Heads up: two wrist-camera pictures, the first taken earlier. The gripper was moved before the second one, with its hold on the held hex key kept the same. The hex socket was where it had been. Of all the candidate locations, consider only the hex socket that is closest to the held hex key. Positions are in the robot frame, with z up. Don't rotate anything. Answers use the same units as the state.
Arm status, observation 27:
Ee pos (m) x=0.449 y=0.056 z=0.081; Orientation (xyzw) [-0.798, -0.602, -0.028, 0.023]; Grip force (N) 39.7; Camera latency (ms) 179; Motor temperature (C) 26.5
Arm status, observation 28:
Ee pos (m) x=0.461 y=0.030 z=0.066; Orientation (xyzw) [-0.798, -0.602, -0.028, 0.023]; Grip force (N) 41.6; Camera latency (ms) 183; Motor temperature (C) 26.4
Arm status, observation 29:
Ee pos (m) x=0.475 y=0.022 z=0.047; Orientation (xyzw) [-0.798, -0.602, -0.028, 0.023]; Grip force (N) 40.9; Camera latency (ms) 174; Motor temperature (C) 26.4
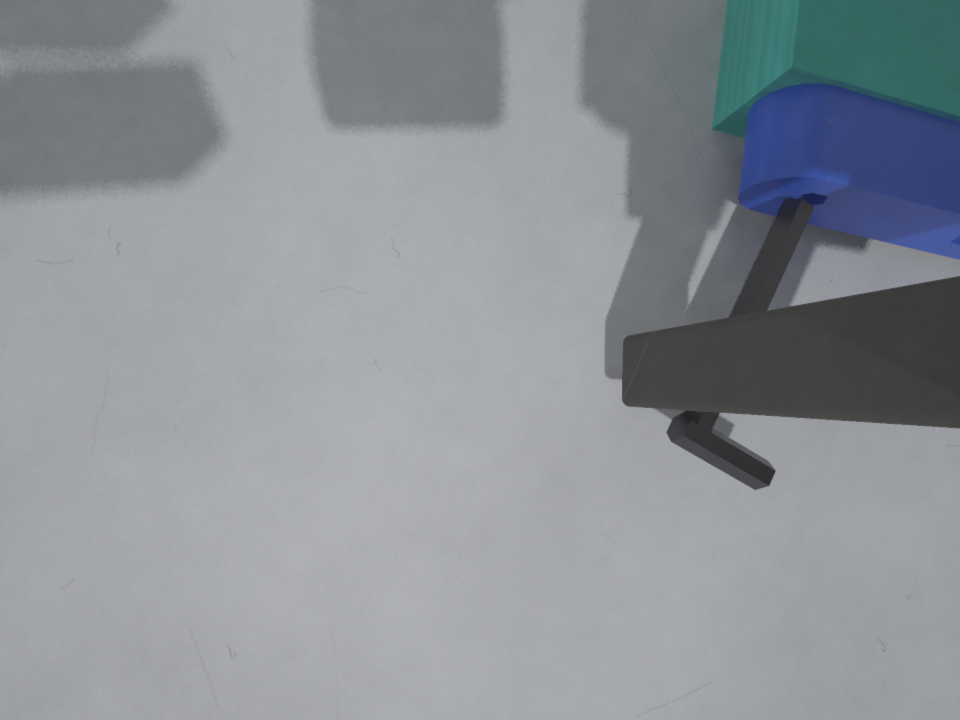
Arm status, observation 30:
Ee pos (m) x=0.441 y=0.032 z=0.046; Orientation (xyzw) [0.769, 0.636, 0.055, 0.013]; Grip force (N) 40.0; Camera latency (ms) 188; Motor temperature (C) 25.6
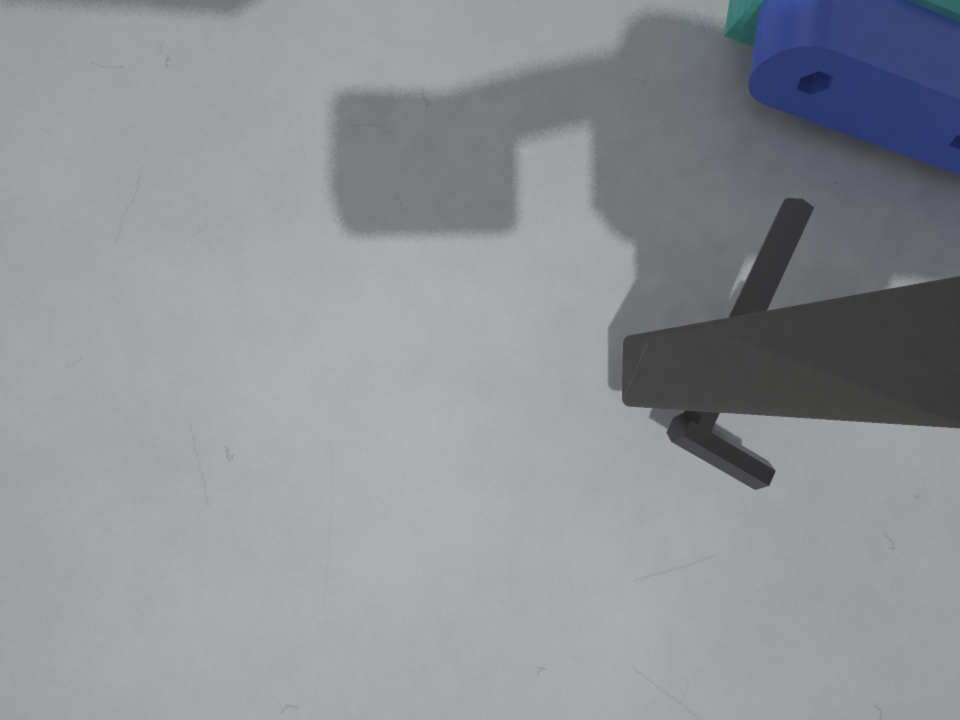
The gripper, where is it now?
x=0.441 y=0.032 z=0.046

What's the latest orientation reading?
[0.769, 0.636, 0.055, 0.013]

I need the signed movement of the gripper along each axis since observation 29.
x=-0.034 y=0.010 z=-0.001
